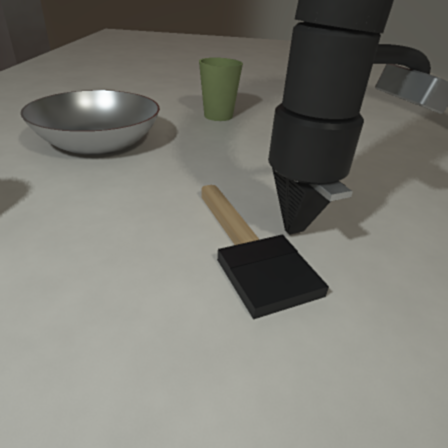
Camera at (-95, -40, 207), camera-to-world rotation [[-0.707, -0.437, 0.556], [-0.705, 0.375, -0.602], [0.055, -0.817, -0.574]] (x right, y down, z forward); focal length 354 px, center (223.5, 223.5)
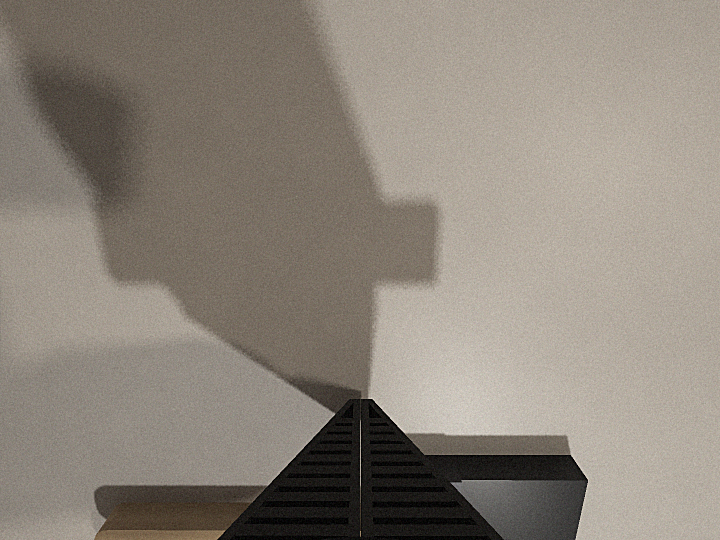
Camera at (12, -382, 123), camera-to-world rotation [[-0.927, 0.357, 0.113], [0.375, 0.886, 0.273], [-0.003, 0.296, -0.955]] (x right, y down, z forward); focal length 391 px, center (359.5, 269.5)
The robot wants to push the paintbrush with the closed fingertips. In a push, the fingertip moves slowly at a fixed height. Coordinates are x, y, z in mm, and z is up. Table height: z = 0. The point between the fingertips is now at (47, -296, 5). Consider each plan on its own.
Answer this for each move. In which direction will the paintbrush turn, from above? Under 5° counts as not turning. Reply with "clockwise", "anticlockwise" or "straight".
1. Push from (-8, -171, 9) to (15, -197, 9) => straight
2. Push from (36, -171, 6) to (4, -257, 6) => anticlockwise
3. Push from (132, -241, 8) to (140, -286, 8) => clockwise
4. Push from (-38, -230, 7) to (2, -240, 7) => straight
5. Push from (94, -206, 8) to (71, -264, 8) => clockwise
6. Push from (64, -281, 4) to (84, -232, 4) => anticlockwise
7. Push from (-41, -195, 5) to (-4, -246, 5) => anticlockwise
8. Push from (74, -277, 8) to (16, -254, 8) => clockwise
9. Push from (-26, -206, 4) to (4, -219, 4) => straight
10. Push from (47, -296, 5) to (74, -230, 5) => anticlockwise
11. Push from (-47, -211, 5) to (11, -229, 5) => straight
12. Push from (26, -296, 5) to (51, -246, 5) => straight
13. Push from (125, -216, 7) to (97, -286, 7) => clockwise
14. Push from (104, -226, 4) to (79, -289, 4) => clockwise
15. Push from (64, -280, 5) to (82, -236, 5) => anticlockwise
